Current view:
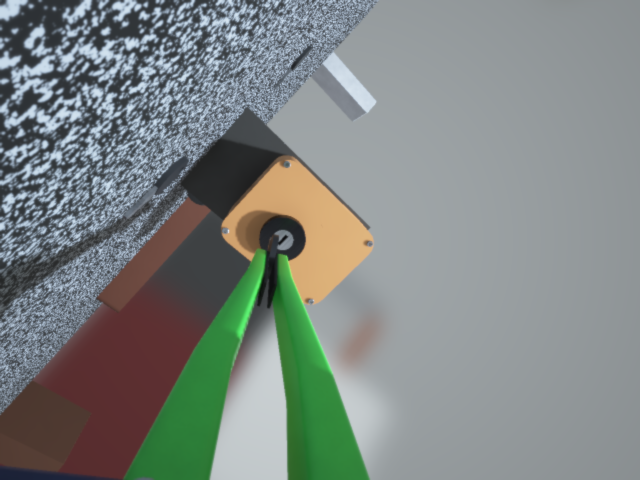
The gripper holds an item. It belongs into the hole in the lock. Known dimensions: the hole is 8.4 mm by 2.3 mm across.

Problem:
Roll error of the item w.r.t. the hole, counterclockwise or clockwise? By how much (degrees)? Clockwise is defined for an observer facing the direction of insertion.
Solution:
counterclockwise, 27°

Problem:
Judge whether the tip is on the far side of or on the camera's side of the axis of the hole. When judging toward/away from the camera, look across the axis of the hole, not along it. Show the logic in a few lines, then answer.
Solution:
Tip at (271, 239), hole at (282, 240)
Gap along the axis ≈ 19.9 mm
Pushed straight in, it lands at (271, 230)
Its miss has a component of 9.9 px towards the camera
Scale that way ≈ 1.45 px/mm
Offset = 9.9 / 1.45 = 6.8 mm
=> camera's side

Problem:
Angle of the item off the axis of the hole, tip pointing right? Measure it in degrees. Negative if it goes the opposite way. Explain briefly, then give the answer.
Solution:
Tip at (271, 239)
30 mm back along its center line: (270, 256)
If it were straight, that would be at (270, 256)
The difference has a component of 0.0 px right
At about 1.95 px/mm, that's 0.0 / 1.95 = 0.0 mm
Its rear end leans asin(0.0 / 30) = 0° that way
=> 0

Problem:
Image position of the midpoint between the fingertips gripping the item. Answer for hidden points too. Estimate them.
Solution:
(269, 262)

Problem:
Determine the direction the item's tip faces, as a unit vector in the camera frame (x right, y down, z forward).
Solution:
[-0.11, -0.30, 0.95]

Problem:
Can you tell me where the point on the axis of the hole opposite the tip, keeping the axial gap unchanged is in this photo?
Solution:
(283, 250)

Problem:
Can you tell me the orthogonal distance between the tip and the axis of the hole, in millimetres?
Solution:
9.9 mm
